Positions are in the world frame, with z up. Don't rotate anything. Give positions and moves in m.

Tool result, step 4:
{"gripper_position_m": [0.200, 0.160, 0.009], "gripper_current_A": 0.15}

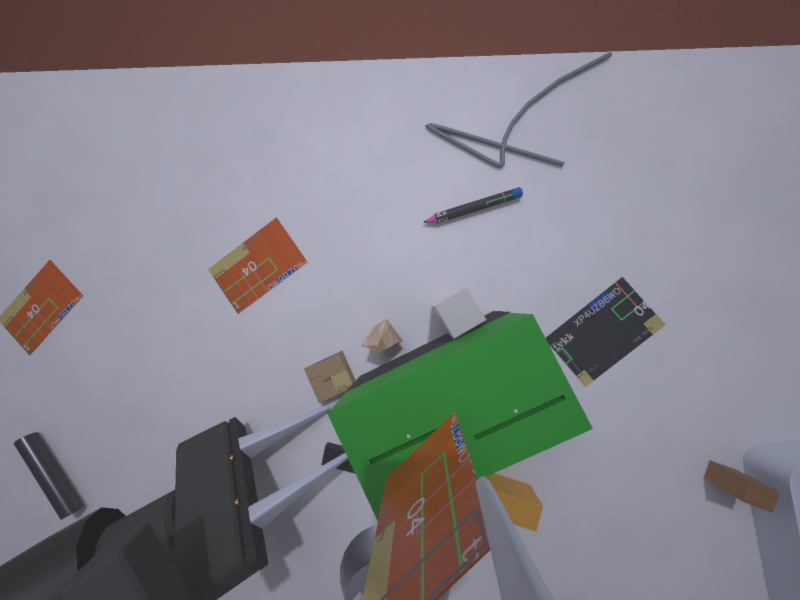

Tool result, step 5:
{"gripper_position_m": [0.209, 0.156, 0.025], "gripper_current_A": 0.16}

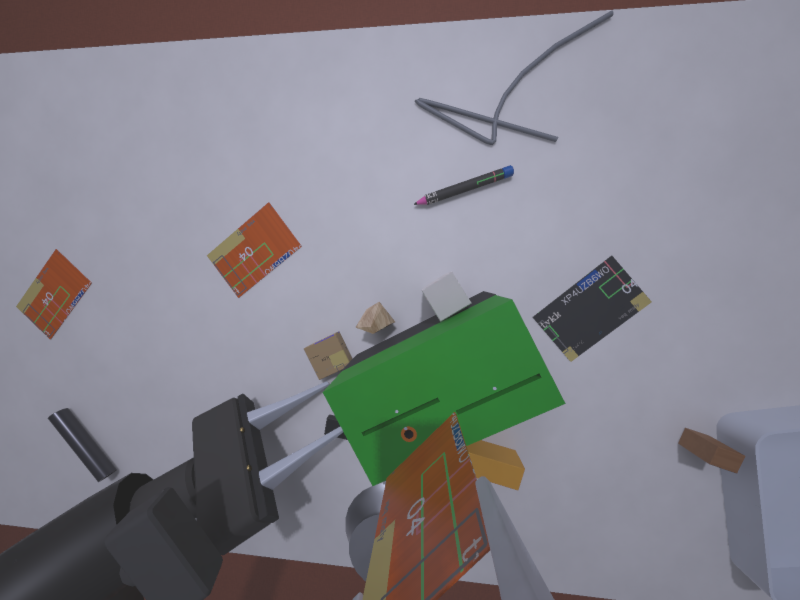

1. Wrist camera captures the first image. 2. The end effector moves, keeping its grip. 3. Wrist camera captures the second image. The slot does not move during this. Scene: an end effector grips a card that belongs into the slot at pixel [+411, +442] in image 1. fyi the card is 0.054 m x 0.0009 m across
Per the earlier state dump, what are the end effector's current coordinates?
[0.209, 0.156, 0.025]

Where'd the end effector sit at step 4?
[0.200, 0.160, 0.009]

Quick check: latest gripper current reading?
0.16 A

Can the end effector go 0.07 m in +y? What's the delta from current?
[0.000, 0.070, 0.000]
